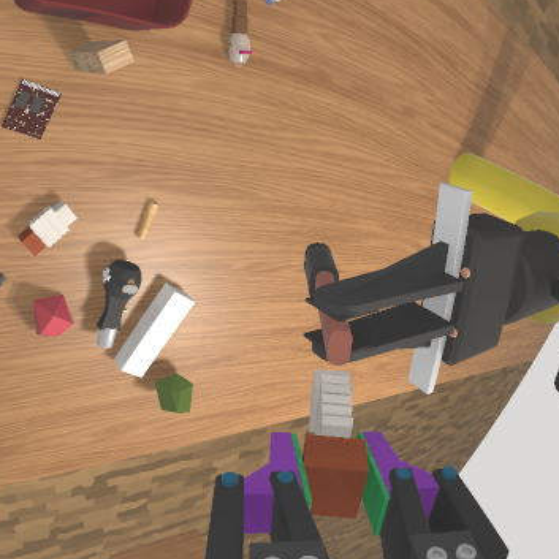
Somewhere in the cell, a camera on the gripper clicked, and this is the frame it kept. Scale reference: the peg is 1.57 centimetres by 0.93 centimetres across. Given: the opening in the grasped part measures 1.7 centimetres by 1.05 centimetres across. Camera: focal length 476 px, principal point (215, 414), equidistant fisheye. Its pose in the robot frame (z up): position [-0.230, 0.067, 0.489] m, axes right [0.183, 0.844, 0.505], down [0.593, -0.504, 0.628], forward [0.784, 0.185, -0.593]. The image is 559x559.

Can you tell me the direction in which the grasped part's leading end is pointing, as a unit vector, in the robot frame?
[0.28, 0.60, -0.75]

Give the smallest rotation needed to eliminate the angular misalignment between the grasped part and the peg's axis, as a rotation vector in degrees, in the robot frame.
[-4, 1, -1]

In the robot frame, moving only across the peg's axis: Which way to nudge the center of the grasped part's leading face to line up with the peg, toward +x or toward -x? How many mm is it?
12.0 mm -x

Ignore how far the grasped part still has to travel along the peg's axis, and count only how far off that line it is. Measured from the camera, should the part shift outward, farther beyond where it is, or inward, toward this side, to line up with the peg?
Inward

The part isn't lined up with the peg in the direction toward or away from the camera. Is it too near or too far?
Too far

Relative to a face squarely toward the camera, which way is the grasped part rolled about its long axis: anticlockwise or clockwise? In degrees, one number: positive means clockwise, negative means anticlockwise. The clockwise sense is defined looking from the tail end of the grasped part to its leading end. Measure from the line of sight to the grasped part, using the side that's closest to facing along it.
8.1

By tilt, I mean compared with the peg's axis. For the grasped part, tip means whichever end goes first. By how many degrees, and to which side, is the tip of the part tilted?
3.9° to the right

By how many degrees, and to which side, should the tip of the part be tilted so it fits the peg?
3.9° to the left

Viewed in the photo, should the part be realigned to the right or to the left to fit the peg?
Right

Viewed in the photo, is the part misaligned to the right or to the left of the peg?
Left

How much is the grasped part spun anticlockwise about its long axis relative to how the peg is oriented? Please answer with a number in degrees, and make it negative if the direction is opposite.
0.4

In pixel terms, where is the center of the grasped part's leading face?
(329, 392)

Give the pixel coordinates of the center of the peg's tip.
(339, 348)

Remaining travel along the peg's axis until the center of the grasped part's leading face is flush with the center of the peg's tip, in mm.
11.9 mm

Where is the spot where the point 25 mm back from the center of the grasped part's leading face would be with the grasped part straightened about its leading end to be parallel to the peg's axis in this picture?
(335, 433)
